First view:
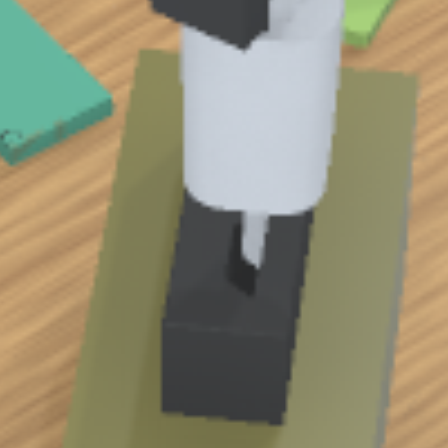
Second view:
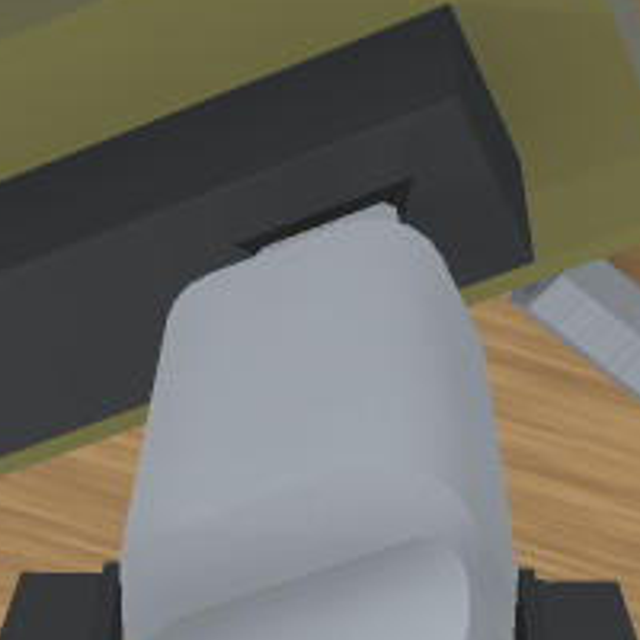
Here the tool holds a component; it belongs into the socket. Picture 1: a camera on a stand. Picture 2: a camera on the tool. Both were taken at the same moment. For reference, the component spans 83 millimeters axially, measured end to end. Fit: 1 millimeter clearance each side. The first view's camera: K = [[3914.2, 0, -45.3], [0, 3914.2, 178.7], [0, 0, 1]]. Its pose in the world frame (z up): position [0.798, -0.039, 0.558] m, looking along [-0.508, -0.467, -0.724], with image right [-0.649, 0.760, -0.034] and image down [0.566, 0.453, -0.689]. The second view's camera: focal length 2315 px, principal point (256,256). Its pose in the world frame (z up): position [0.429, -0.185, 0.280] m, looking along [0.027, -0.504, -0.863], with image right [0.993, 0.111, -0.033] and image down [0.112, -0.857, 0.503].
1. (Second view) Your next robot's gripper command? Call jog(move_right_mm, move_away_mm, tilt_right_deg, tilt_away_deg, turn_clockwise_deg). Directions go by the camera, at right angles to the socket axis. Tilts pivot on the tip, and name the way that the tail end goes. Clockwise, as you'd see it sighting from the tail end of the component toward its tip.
jog(0.5, 1.8, 0, 0, 0)
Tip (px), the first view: (255,239)
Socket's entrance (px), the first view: (244,253)
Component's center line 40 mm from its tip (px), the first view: (262,68)
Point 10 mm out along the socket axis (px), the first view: (245,212)
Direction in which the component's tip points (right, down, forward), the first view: [0.03, 0.69, 0.72]
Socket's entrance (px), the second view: (333,231)
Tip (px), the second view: (328,235)
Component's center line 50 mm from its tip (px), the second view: (321,538)
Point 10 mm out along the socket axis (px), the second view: (332,281)
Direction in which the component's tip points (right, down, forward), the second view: [0.04, -0.50, 0.86]
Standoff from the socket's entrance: 3.9 mm
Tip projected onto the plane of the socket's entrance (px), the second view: (328,215)
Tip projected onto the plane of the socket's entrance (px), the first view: (255,255)
